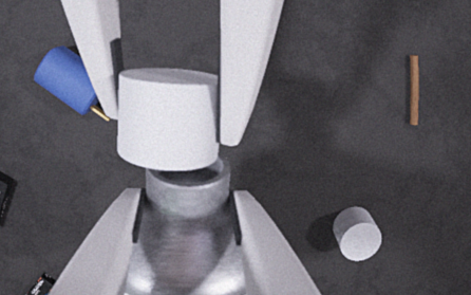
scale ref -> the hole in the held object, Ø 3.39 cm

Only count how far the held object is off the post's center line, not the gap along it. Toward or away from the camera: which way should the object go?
Away from the camera
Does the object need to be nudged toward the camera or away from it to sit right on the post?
Away from it
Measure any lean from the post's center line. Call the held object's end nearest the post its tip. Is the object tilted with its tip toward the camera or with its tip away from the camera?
It's tilted 10° with its tip toward the camera.
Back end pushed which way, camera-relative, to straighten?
Toward the camera.
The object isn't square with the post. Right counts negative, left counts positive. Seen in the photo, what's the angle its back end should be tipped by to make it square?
4°
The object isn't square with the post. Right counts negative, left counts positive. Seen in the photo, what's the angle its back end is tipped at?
-4°
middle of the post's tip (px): (188, 163)
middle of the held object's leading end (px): (167, 151)
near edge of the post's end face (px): (188, 186)
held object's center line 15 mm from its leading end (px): (170, 111)
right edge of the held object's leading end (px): (217, 155)
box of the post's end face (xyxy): [147, 143, 229, 186]
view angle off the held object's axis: 70°
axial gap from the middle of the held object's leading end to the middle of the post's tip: 6 mm
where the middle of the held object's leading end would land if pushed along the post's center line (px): (167, 164)
